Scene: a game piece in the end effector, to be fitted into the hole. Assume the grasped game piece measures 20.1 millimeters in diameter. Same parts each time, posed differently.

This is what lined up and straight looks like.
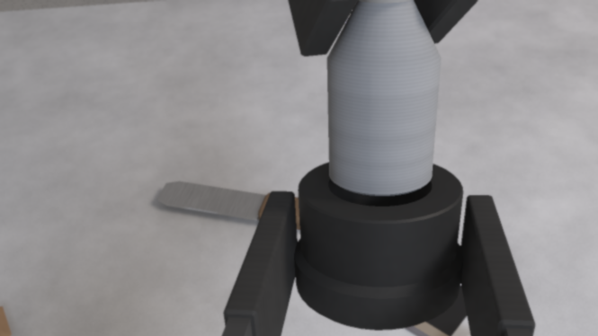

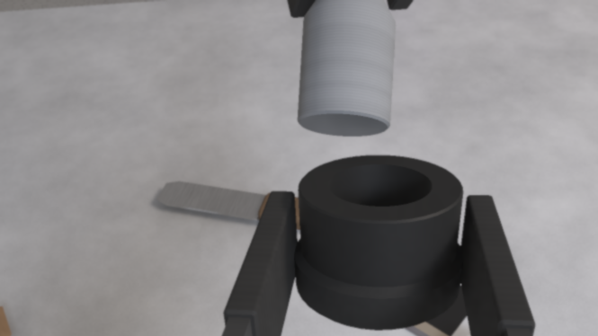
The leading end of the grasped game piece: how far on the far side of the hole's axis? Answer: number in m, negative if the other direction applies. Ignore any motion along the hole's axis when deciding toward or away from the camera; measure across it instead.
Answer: 0.016

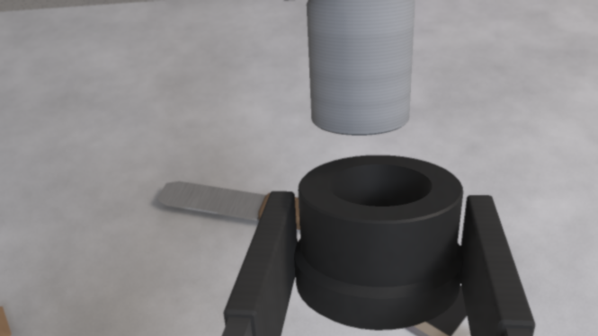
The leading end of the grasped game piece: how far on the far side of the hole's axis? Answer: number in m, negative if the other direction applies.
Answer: 0.011

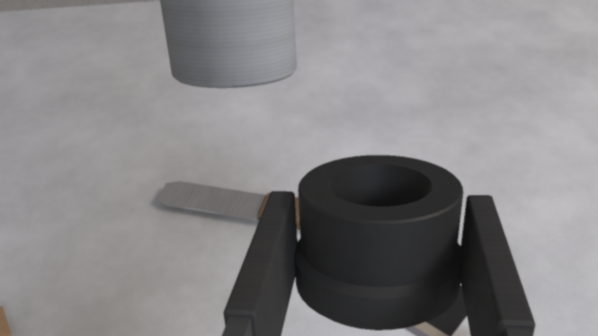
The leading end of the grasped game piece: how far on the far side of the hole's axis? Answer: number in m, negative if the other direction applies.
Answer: -0.008

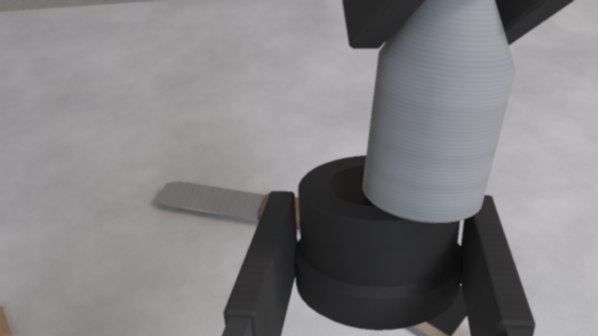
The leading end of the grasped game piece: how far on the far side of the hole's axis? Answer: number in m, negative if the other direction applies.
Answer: -0.016

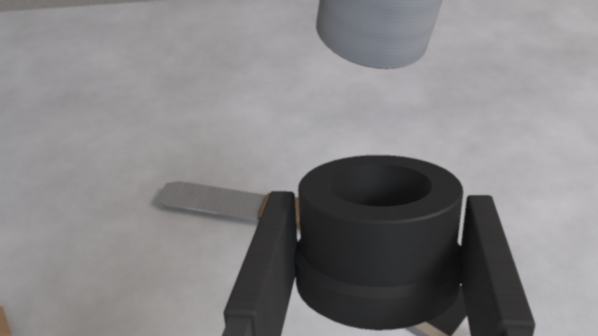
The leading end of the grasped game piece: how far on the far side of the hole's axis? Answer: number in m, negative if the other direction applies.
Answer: 0.003

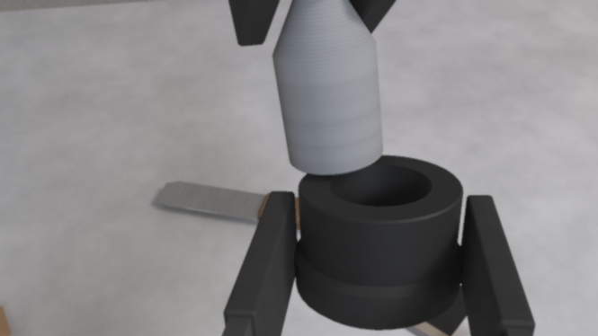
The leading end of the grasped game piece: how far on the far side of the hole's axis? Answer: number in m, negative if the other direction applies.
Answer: 0.011

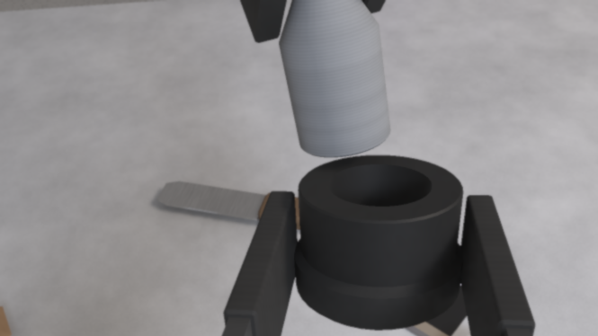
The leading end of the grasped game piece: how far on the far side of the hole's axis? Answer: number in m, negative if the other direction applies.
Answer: 0.016
